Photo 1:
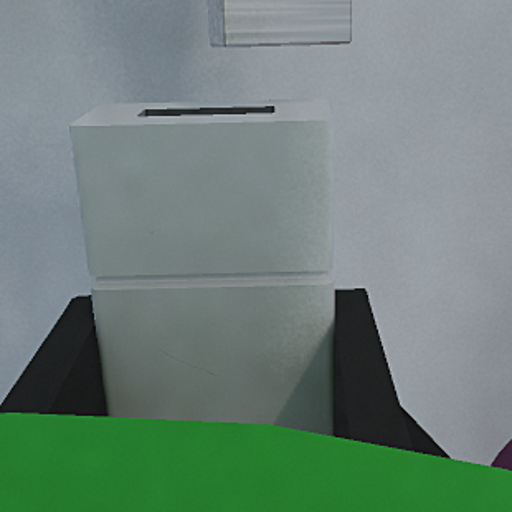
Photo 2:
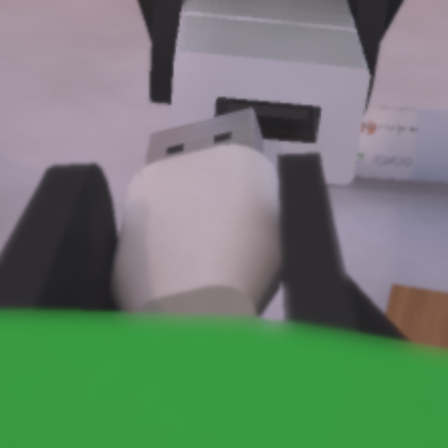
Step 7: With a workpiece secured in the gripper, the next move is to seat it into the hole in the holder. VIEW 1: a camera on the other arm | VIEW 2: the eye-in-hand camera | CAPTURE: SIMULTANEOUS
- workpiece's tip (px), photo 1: [280, 45]
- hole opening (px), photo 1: [207, 111]
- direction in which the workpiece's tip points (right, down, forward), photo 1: [0.02, 0.92, 0.39]
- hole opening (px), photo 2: [267, 120]
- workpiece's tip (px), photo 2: [206, 137]
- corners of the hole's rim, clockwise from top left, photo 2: [215, 96], [322, 106], [316, 144], [212, 134]
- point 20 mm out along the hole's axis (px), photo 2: [271, 200]
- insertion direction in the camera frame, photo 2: [-0.04, -0.52, 0.85]
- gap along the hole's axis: 5.4 mm
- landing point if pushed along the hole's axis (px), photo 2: [208, 118]
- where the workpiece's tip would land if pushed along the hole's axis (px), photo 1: [282, 108]

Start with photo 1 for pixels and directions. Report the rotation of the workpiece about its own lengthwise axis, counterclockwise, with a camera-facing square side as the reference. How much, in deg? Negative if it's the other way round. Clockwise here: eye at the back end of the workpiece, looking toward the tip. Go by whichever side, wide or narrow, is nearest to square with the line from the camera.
21

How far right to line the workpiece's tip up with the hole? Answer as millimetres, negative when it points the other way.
-6.9

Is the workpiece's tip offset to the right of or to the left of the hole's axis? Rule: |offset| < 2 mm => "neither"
right

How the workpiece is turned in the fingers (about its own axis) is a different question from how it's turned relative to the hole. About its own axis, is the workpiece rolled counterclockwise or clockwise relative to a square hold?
counterclockwise

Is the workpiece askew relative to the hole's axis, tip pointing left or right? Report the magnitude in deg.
0°

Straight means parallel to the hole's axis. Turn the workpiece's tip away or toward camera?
away

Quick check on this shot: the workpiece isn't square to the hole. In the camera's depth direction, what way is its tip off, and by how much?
Toward the camera, 2°

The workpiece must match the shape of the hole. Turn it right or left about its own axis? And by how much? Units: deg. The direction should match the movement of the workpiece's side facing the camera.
21° left
